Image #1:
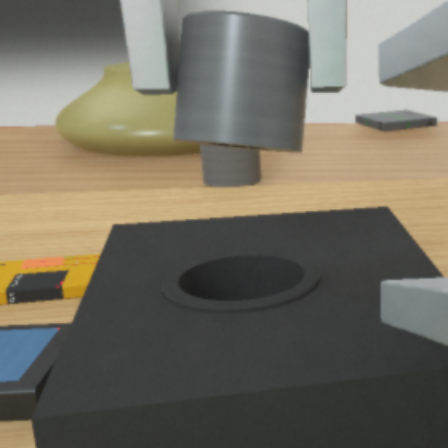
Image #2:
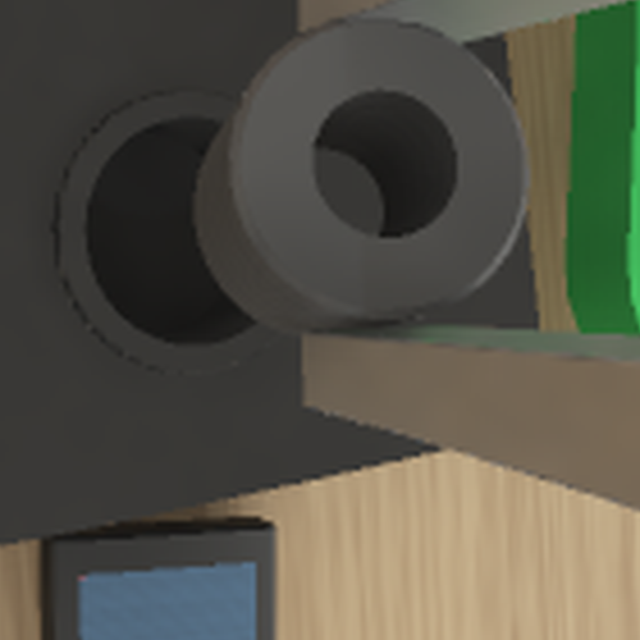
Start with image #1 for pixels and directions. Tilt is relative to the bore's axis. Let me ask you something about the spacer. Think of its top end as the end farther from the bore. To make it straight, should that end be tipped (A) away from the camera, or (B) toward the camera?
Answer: B
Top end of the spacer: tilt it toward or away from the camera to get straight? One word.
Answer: toward
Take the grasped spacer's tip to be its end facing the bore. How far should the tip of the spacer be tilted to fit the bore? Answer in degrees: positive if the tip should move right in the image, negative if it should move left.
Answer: +8°
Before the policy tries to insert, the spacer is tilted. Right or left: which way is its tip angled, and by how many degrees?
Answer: Left, 8 degrees
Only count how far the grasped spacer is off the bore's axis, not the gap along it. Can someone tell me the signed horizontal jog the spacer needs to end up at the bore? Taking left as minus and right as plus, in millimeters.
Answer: -1.0 mm
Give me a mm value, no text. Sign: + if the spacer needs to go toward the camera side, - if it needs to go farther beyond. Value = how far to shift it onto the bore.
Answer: -2.4
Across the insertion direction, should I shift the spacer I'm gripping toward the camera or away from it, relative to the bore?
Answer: I should shift it away from the camera.
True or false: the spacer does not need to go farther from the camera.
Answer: False
